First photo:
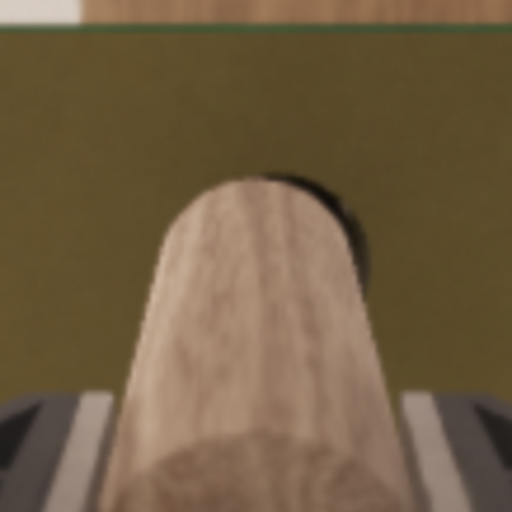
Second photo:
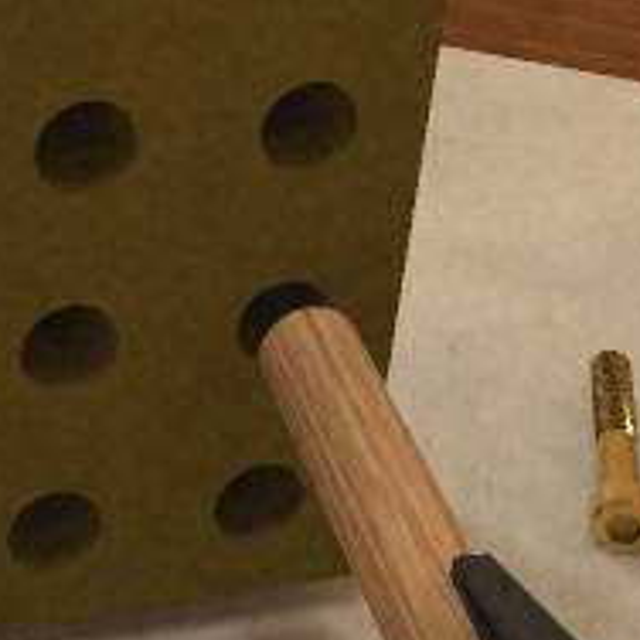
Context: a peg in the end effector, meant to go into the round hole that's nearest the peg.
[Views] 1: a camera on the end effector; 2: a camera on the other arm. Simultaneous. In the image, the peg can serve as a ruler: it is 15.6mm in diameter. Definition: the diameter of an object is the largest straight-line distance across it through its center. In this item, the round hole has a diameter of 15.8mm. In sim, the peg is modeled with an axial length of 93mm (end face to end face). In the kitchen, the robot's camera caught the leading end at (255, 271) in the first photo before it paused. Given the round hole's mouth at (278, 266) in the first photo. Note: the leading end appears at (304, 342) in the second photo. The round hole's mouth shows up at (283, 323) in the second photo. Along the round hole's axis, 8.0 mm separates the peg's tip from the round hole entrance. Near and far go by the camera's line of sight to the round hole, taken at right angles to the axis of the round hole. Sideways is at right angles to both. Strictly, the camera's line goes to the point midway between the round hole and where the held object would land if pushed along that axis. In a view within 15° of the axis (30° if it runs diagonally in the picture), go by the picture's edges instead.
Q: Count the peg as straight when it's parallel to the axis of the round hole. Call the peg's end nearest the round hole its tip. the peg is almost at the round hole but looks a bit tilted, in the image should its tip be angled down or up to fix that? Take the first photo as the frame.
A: its tip should be angled down.
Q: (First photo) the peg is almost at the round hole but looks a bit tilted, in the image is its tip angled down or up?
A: its tip is angled up.
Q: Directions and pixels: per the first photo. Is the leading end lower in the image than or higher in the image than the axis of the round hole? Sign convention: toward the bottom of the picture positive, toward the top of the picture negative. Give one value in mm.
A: -0.1
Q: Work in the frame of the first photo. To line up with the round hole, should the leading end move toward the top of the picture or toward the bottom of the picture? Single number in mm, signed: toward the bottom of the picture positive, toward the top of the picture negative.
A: 0.1
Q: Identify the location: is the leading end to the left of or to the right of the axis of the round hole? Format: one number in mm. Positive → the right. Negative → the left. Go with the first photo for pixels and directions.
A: -1.9
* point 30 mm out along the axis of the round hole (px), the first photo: (284, 288)
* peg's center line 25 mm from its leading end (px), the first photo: (256, 327)
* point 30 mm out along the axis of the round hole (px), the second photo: (361, 440)
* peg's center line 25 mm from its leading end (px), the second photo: (354, 442)
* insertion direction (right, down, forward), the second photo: [-0.27, -0.42, 0.87]
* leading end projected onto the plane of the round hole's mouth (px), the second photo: (285, 313)
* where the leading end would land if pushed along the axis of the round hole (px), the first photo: (255, 266)
